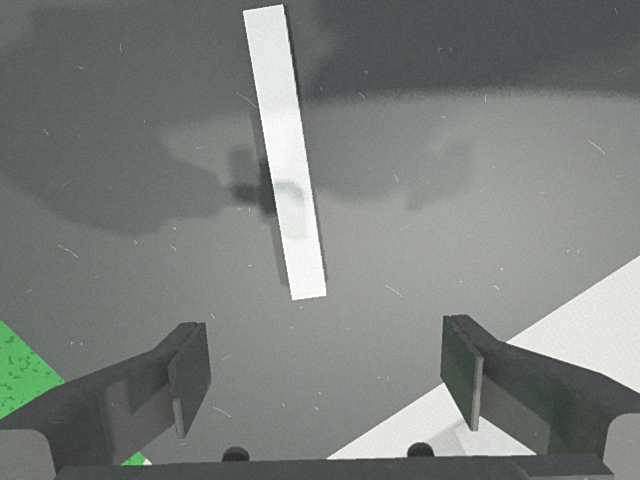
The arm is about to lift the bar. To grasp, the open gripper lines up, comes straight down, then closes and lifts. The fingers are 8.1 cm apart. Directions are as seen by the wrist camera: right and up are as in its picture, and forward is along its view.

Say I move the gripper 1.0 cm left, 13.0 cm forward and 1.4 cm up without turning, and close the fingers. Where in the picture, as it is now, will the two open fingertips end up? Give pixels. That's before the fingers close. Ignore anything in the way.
(251, 275) and (365, 272)

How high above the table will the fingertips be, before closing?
1.0 cm

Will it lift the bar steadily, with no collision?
Yes.

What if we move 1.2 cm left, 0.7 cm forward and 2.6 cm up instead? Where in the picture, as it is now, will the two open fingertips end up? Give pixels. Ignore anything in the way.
(181, 276) and (401, 270)

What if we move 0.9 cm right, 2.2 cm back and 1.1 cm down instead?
(216, 414) and (496, 407)

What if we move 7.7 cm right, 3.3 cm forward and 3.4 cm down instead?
(406, 406) and (591, 401)
